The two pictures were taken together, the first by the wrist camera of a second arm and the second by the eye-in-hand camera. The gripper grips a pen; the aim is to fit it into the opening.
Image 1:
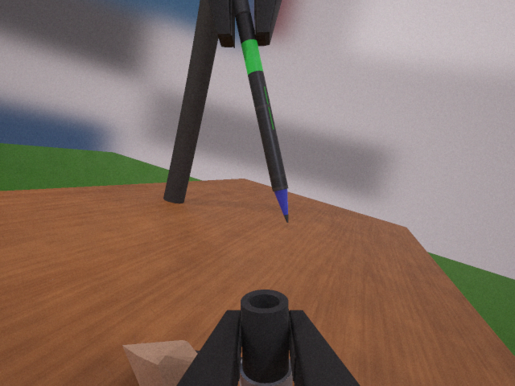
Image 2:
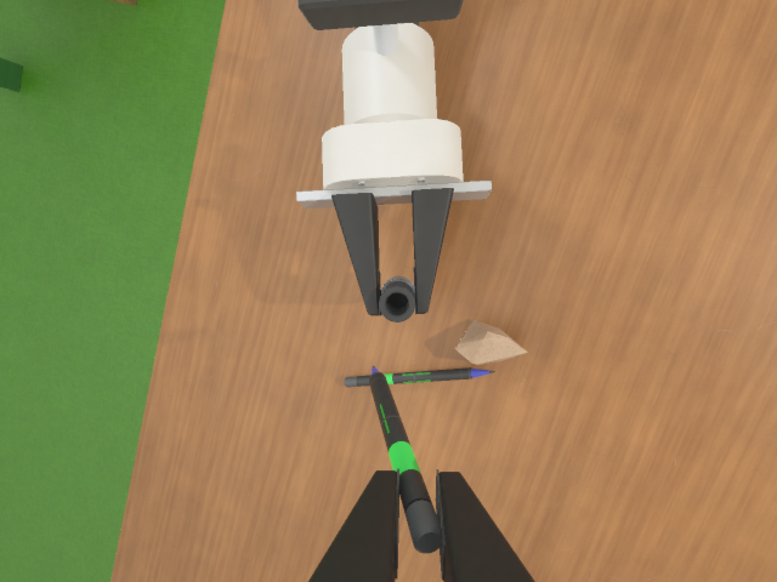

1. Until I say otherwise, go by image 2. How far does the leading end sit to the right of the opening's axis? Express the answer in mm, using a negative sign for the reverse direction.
-12

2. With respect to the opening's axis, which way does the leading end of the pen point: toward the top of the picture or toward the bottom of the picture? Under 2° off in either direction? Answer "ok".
up

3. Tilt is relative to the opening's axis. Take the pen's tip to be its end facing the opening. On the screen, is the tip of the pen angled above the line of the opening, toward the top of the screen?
Yes

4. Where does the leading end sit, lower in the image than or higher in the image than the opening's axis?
lower

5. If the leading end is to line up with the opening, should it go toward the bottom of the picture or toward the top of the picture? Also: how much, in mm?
up, 28 mm

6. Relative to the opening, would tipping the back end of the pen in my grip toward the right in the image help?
No

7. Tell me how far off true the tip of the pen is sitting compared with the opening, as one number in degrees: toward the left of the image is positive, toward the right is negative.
11°
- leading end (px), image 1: [287, 222]
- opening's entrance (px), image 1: [264, 299]
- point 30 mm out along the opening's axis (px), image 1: [263, 232]
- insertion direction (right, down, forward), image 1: [0.02, 0.99, 0.13]
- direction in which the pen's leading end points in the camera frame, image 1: [0.21, 0.98, 0.01]
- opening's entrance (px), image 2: [397, 304]
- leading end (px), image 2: [373, 366]
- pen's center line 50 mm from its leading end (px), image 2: [387, 412]
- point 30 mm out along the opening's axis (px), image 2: [395, 312]
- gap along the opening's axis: 28 mm
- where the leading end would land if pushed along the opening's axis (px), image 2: [376, 353]
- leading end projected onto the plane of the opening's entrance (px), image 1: [288, 273]

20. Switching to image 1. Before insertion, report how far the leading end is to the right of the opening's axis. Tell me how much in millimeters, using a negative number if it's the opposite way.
+11

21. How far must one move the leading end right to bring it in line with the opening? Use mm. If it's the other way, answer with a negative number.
-11
